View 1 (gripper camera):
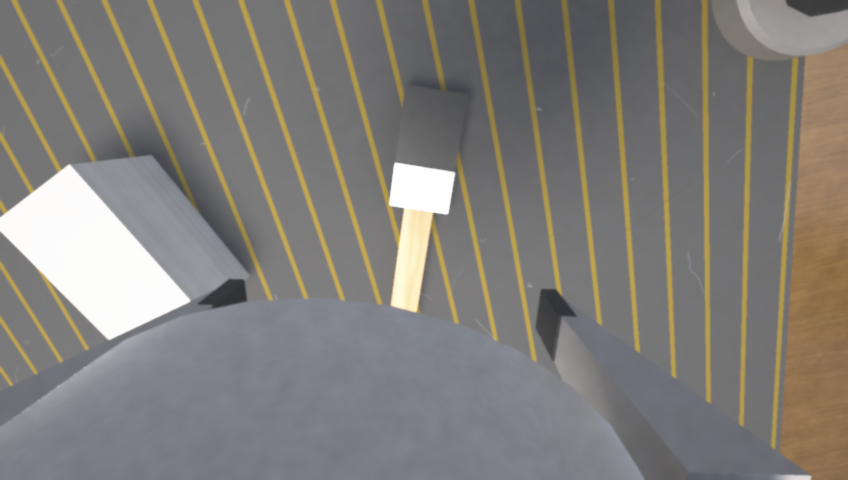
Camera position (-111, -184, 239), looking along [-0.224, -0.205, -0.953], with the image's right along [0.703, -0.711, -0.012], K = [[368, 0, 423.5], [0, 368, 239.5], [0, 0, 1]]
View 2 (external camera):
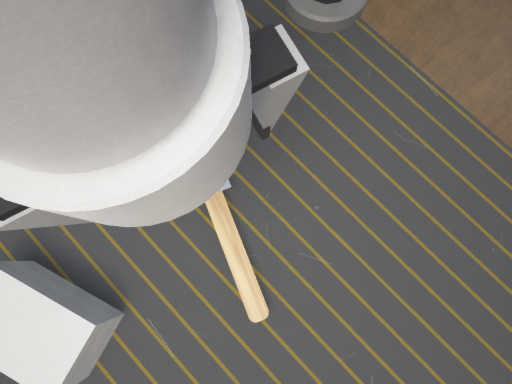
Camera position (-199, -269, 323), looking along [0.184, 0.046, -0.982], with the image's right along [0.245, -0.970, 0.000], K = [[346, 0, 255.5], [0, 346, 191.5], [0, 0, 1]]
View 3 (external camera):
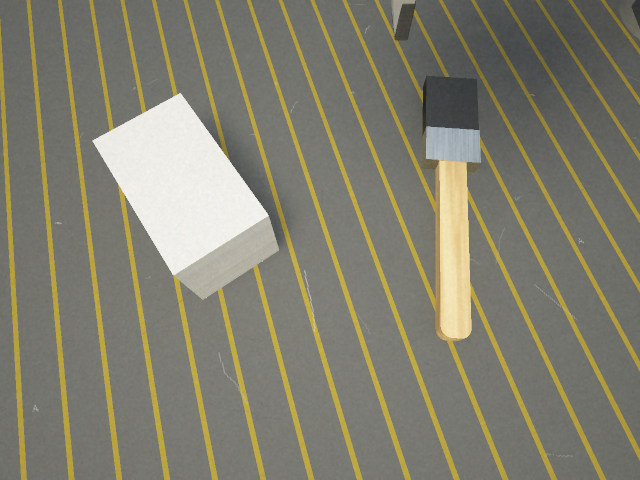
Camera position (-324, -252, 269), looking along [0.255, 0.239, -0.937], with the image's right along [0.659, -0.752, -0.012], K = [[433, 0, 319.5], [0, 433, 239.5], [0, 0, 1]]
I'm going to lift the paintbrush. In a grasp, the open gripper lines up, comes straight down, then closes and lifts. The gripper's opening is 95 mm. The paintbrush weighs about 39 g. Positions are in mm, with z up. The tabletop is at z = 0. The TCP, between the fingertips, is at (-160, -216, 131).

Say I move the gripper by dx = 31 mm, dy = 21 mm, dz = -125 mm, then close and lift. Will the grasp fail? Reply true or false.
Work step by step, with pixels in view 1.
Open fingertips: (345, 153) and (497, 158)
Their height above the table: 5 mm
Way in: clear.
The fingers overlap it by 8 mm from their tips.
Width at the pads: 37 mm
Once gripped, the pads press on it head-on.
Weight: about 39 g
Center of mass: (417, 218), 39 mm horizontally from the middle of where it's gripped
The pads can hold that.
Answer: false
